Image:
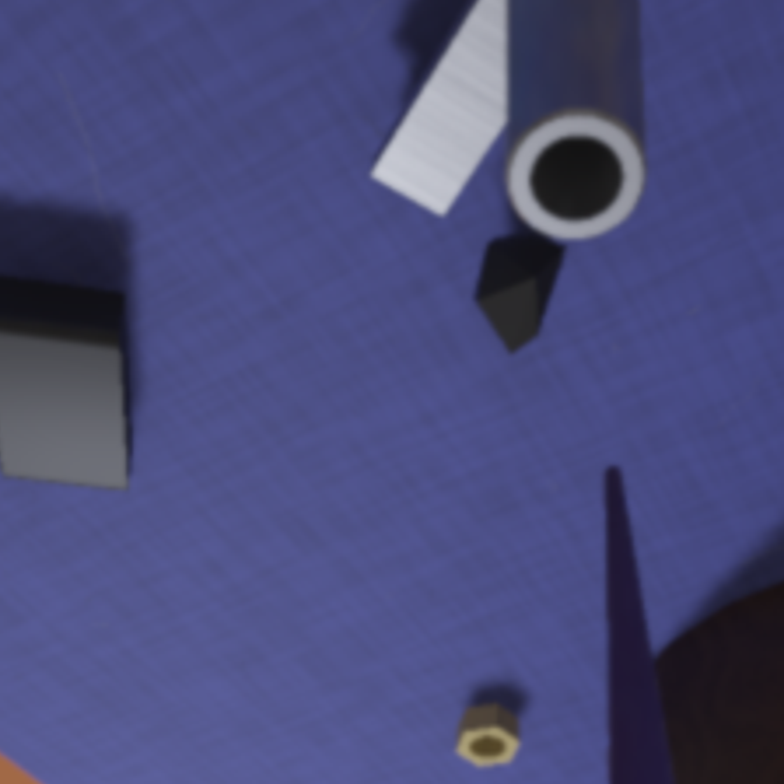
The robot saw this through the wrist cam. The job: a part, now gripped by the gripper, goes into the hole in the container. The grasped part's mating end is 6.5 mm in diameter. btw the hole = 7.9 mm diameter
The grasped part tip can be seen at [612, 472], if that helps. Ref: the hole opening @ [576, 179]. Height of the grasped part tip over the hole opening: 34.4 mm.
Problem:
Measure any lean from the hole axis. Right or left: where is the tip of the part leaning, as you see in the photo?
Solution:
left
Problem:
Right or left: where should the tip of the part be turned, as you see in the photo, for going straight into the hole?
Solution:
right
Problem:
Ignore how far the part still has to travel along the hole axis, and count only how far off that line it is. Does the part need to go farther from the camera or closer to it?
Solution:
Farther from the camera, by 3.0 mm.
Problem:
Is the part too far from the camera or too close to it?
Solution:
Too close to the camera, by 3.0 mm.
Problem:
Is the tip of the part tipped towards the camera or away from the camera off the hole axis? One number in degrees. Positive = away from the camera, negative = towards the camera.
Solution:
-3
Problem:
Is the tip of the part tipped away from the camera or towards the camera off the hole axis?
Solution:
Towards
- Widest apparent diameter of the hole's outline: 96 px
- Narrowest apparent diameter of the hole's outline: 87 px
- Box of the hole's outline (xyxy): [529, 134, 624, 221]
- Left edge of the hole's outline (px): [528, 182]
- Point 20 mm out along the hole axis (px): [580, 360]
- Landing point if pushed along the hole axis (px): [602, 142]
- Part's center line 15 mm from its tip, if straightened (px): [617, 637]
